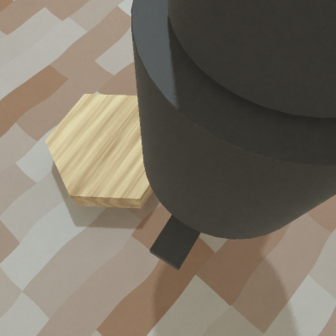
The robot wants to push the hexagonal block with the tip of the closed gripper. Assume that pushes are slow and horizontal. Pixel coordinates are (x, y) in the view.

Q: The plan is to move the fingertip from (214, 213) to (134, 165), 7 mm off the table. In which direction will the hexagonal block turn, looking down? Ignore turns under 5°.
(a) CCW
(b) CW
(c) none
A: c

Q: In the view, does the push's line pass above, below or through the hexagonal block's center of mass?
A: Through it

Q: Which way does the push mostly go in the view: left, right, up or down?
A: left
